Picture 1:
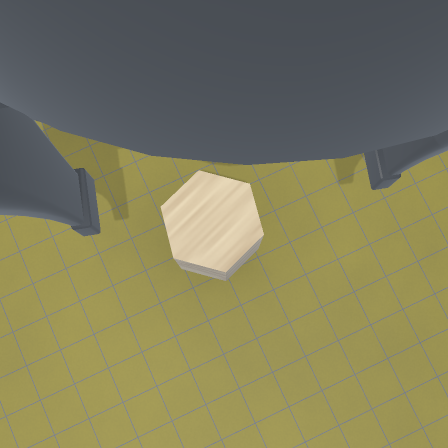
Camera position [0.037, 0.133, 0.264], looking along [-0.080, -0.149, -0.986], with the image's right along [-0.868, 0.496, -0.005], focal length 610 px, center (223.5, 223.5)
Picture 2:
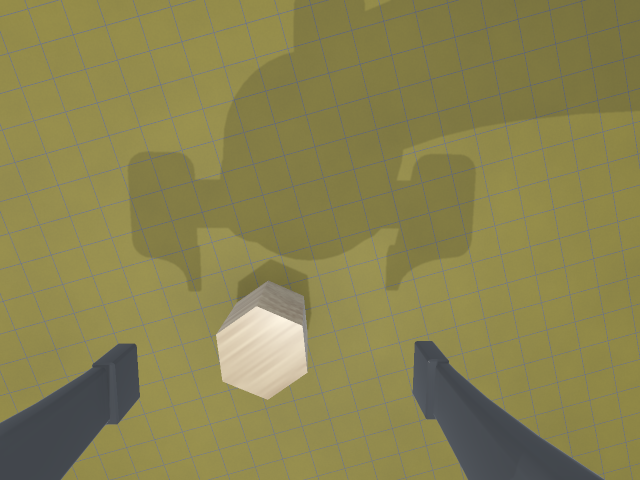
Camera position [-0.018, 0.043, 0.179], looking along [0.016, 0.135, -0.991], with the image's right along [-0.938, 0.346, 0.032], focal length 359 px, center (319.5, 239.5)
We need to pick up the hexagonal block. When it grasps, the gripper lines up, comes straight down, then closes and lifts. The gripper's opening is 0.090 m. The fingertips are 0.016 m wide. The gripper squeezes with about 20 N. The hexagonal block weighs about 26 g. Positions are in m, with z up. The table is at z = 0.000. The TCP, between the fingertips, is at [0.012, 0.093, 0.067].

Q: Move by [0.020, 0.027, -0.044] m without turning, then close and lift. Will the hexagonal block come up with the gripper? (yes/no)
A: no

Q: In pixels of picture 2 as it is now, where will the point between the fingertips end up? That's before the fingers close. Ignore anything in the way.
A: [265, 388]

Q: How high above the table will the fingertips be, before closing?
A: 0.023 m

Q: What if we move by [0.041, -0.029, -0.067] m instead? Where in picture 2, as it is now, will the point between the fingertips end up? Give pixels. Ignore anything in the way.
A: [192, 282]

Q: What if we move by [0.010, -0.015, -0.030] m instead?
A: [246, 309]
